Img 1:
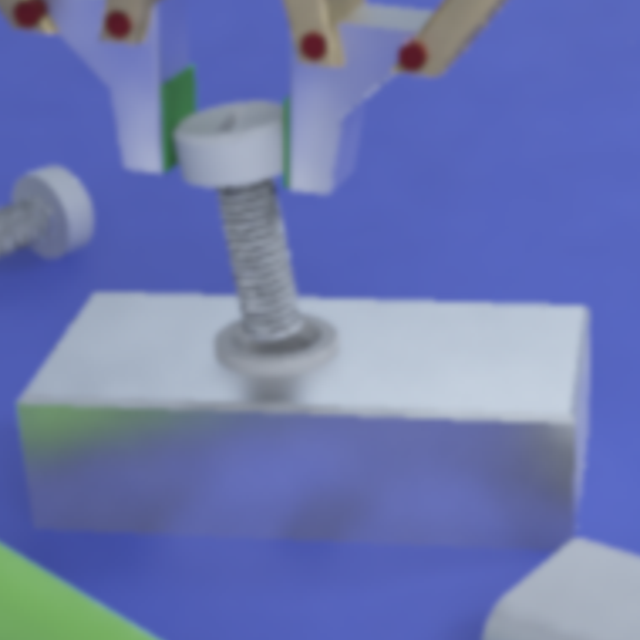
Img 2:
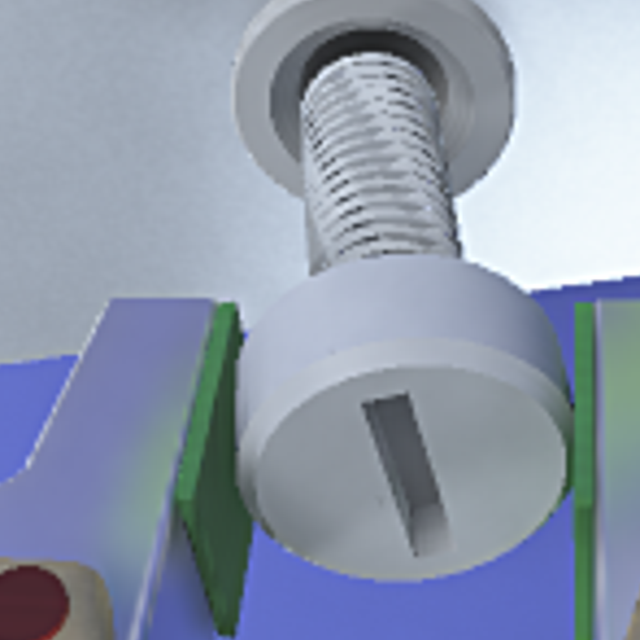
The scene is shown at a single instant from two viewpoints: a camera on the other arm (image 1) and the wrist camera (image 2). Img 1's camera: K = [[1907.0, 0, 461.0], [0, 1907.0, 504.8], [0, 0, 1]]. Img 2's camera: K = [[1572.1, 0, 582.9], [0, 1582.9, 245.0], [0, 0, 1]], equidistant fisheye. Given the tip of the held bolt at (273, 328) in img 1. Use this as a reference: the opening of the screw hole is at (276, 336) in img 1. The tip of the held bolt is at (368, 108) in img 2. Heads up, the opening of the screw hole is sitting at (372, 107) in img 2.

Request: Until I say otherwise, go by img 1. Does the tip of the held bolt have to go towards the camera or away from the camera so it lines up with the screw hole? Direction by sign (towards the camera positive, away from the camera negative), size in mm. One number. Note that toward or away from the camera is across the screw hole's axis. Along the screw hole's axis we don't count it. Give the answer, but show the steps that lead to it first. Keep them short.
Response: Img 1: tip at (273, 328), screw hole at (276, 336)
Img 2: tip at (368, 108), screw hole at (372, 107)
Let g be the gap along the axis, d the offset away from img 1's camera, and s the offset to the right in img 1
s ≈ -0.4 mm
In img 1 it looks 1.3 mm out along the axis: 0.91 g + 0.41 d = 1.3
In img 2 it looks -0.2 mm across the axis (right is positive): 0.5 d - 0.87 s = -0.2
Solving: g = 1.9 mm, d = -1.1 mm
=> -1.1
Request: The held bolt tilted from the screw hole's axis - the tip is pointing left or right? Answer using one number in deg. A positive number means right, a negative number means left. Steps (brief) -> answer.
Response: Tip at (273, 328)
30 mm back along its center line: (239, 155)
If it were straight, that would be at (261, 154)
The difference has a component of 21.7 px left
At about 6.34 px/mm, that's 21.7 / 6.34 = 3.4 mm
Its back end leans asin(3.4 / 30) = 7° that way, so its tip points right
=> +7
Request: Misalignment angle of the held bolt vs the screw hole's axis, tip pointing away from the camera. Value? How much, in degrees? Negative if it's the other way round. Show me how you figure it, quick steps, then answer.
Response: If it were straight, the held bolt would be seen about 66° from end-on
It's seen about 68° from end-on
Its back end leans 68 - 66 = 2° away from the camera, so its tip points towards the camera
=> -2
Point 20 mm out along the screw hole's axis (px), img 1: (268, 223)
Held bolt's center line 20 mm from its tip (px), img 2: (388, 289)
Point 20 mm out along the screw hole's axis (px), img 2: (355, 290)
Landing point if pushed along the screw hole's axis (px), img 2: (370, 93)
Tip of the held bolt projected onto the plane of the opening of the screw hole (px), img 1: (273, 339)
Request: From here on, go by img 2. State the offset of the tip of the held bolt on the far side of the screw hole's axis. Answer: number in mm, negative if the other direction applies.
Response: -1.3
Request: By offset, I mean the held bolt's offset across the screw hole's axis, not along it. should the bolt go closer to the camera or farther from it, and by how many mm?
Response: farther from the camera, 1.3 mm
